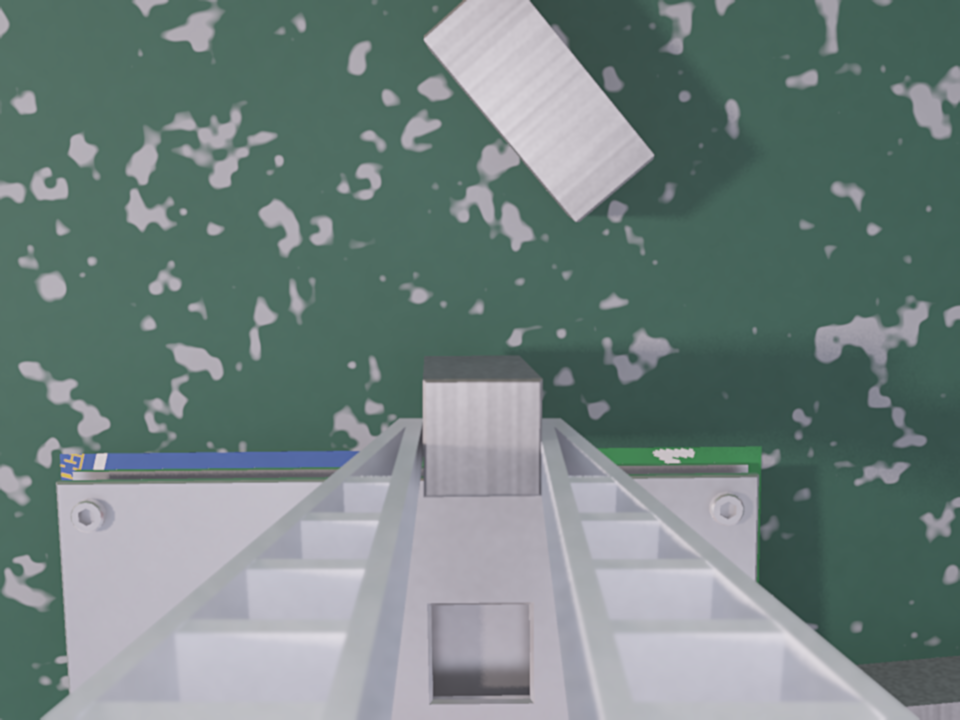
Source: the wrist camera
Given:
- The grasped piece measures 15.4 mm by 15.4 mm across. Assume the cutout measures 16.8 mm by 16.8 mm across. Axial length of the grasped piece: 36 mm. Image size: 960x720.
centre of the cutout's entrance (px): [481, 653]

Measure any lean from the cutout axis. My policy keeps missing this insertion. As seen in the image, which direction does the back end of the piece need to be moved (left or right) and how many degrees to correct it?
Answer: Left, 2.7 degrees

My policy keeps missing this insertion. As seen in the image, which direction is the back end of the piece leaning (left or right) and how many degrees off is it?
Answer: Right, 2.7 degrees
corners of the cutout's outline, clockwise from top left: [430, 606], [530, 605], [530, 700], [432, 701]
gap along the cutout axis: 2.1 mm
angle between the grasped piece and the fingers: 9.9 degrees
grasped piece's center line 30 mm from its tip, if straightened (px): [469, 439]
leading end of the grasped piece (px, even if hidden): [471, 402]
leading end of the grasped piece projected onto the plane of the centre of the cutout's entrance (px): [472, 400]

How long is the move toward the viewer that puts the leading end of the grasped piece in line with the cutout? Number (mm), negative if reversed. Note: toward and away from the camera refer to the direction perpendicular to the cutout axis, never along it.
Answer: -43.6

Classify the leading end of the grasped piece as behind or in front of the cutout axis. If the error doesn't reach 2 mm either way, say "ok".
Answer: in front
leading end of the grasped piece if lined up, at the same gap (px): [481, 658]
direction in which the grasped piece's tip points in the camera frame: [-0.05, -0.09, 0.99]

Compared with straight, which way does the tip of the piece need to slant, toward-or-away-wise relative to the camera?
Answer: Toward the camera

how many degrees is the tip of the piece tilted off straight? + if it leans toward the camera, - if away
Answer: -2.2°
